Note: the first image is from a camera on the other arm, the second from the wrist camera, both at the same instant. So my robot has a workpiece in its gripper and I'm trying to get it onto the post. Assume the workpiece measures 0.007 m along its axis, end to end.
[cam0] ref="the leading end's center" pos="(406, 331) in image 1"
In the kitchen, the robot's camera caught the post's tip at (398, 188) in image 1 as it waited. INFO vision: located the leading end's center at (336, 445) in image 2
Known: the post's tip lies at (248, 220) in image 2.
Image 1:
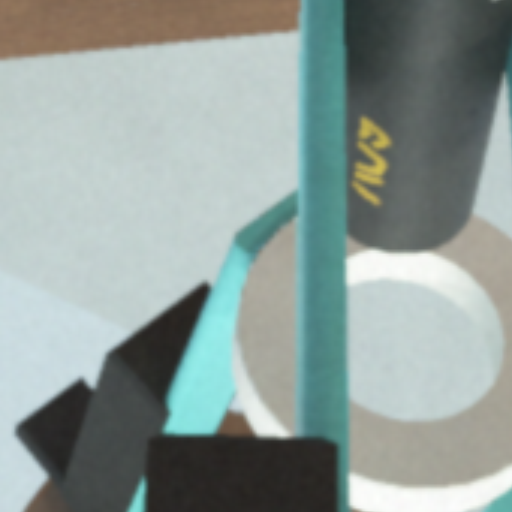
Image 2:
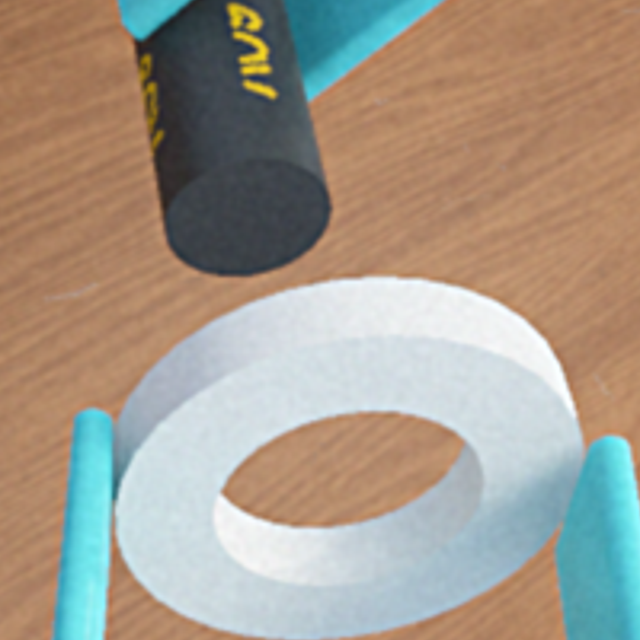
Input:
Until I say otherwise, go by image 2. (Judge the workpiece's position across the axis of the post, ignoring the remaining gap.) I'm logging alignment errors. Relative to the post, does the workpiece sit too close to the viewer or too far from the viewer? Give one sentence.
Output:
It sits too far from the viewer.
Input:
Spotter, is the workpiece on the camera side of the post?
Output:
No
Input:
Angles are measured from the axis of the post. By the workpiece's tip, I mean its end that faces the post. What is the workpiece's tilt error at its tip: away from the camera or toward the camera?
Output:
The tip is off by 6° away from the camera.
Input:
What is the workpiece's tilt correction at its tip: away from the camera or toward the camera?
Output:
The tip needs 6° toward the camera.
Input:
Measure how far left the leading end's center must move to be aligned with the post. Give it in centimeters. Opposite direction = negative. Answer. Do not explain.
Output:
0.38
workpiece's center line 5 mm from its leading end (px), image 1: (399, 352)
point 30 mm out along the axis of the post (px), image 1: (377, 320)
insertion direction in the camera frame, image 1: [0.03, -0.62, -0.78]
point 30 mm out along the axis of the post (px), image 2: (297, 465)
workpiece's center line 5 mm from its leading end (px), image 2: (345, 487)
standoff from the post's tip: 2.77 cm
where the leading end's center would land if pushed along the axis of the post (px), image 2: (288, 222)
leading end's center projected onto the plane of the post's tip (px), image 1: (429, 208)
